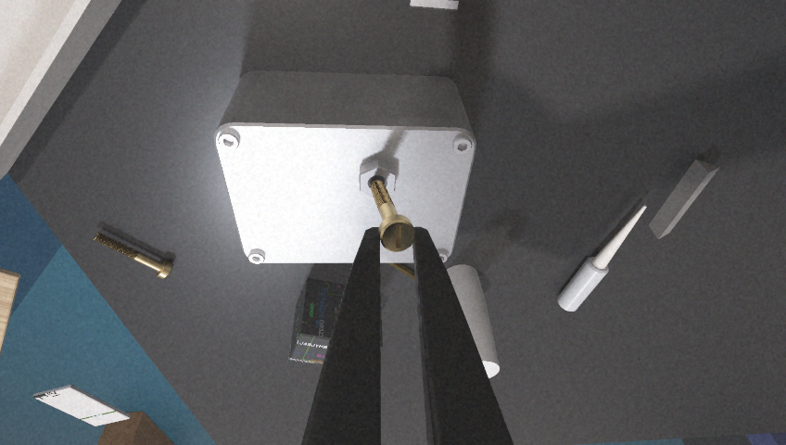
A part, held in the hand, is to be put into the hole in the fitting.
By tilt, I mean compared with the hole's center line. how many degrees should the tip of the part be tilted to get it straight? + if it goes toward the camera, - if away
+18°

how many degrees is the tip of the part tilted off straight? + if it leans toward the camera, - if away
-18°

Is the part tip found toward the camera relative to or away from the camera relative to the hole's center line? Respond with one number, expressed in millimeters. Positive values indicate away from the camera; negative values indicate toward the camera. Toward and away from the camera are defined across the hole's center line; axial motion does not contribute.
0.0
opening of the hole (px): (377, 183)
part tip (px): (377, 186)
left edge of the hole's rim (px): (369, 183)
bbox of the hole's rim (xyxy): [369, 177, 385, 189]
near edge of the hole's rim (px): (377, 177)
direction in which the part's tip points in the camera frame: [-0.18, -0.42, 0.89]
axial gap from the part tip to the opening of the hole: 1.9 mm
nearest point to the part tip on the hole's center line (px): (377, 186)
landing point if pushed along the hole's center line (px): (377, 183)
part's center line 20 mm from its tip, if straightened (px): (379, 227)
